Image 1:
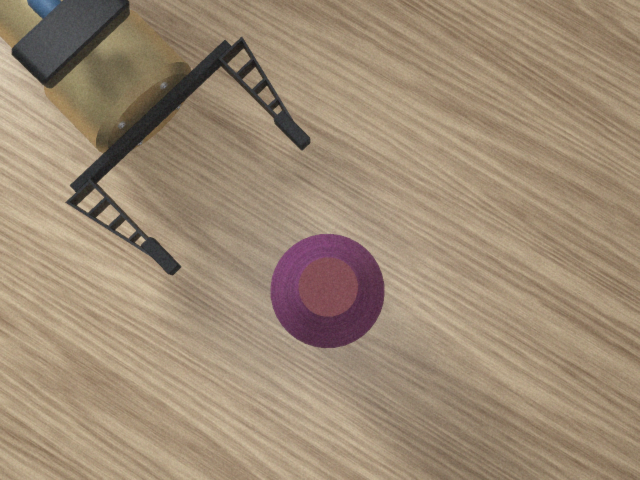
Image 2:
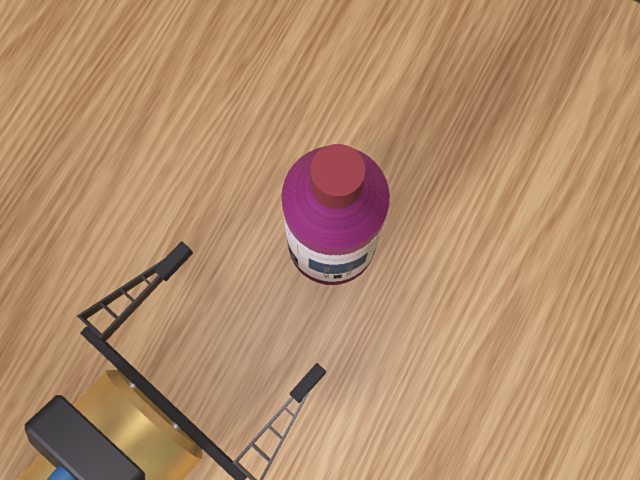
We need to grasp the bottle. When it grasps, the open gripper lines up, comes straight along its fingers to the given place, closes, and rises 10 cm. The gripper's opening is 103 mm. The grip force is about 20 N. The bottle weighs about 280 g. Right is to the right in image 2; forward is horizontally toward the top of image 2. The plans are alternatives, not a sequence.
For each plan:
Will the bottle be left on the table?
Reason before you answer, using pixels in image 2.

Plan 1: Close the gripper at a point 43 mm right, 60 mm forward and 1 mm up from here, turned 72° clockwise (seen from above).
Open fingertips: [290, 285] and [356, 139]
Their height above the table: 69 mm
Way in: clear.
The fingers overlap it by 24 mm from their tips.
Width at the pads: 59 mm
Once gripped, the pads press on it about 15° from head-on.
Weight: about 280 g
Center of mass: [333, 217]
The pads can hold that.
Answer: No

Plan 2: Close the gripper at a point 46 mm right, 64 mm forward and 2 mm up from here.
Open fingertips: [267, 151] and [391, 257]
Their height above the table: 70 mm
Way in: clear.
The fingers overlap it by 35 mm from their tips.
Width at the pads: 61 mm
Once gripped, the pads press on it head-on.
Weight: about 280 g
Center of mass: [333, 217]
The pads can hold that.
Answer: No

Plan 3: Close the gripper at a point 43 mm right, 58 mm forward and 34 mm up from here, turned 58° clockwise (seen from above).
Open fingertips: [309, 285] and [339, 118]
Their height above the table: 102 mm
Way in: clear.
The fingers overlap it by 25 mm from their tips.
Width at the pads: 59 mm
Once gripped, the pads press on it about 15° from head-on.
Weight: about 280 g
Center of mass: [333, 217]
The pads can hold that.
Answer: No
